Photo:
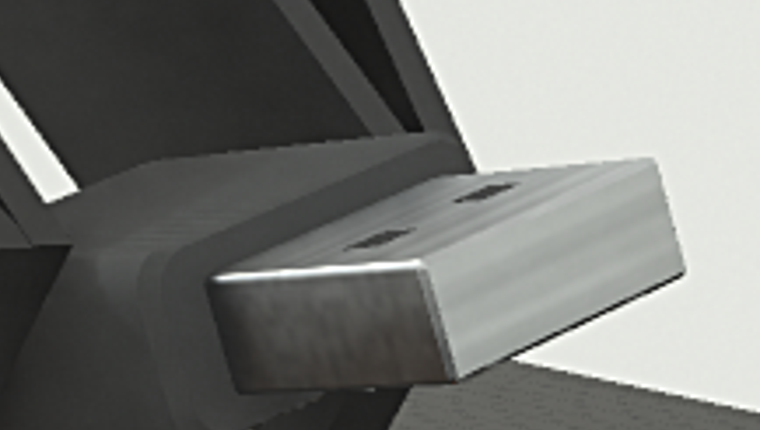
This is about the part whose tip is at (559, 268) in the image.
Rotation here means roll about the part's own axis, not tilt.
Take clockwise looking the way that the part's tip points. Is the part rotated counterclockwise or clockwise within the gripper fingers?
Clockwise
